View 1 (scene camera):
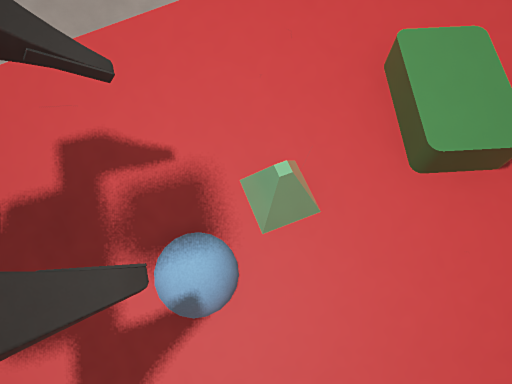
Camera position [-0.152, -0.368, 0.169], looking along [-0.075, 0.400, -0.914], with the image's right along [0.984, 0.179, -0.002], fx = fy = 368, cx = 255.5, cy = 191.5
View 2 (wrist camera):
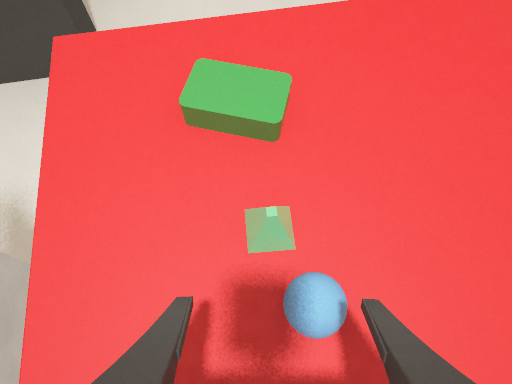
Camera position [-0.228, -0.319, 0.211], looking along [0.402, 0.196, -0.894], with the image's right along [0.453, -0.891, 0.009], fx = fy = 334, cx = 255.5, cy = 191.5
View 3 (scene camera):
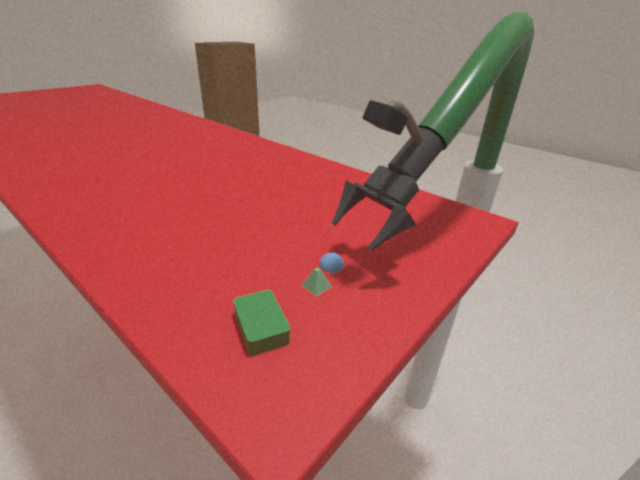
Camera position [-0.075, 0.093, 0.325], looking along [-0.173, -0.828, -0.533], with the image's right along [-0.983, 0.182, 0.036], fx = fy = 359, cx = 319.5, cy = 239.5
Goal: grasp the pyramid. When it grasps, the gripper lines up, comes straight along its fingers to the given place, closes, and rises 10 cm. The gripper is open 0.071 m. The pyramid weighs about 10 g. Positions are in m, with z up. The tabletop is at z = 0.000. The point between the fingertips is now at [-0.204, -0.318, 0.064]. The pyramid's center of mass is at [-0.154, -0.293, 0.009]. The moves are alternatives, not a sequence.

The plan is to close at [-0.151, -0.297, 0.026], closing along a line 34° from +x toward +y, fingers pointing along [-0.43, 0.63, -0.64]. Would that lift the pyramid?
No.

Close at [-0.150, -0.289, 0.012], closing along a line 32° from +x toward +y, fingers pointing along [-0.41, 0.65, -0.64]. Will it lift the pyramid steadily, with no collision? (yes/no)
yes

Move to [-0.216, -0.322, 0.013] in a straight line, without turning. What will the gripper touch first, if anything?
Nothing

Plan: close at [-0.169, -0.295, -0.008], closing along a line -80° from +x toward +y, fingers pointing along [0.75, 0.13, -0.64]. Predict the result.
A finger hits the dome on the way in.

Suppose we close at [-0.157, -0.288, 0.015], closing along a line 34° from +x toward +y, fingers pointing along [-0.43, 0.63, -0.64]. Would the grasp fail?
No.

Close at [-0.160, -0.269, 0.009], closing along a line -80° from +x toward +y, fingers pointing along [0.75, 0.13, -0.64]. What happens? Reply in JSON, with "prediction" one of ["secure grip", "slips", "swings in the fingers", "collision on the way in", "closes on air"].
{"prediction": "collision on the way in"}

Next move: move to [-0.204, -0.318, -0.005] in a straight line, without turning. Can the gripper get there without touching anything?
No.

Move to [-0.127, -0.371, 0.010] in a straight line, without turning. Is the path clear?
Yes
